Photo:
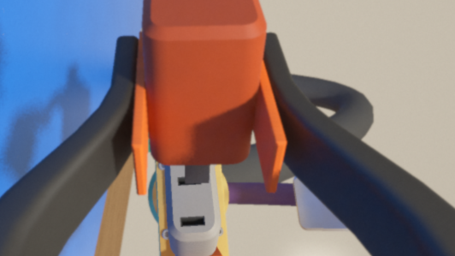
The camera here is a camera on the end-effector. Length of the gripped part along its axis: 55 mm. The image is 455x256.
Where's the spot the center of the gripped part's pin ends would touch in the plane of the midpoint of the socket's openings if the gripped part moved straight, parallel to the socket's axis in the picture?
(194, 193)
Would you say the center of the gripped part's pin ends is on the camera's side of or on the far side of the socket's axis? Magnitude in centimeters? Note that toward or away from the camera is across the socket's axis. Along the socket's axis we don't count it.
0.22 cm to the far side
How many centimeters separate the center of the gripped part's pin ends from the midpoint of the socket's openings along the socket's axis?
2.54 cm
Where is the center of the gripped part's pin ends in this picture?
(195, 162)
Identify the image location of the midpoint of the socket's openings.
(190, 200)
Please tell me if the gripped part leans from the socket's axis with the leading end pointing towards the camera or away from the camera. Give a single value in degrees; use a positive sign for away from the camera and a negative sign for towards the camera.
-15
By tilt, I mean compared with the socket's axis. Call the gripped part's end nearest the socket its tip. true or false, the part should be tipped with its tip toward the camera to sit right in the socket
false
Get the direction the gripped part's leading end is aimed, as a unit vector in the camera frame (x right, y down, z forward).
[0.03, 0.80, 0.60]
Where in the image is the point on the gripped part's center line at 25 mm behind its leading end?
(197, 95)
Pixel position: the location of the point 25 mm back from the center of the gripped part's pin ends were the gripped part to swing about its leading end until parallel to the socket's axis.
(196, 118)
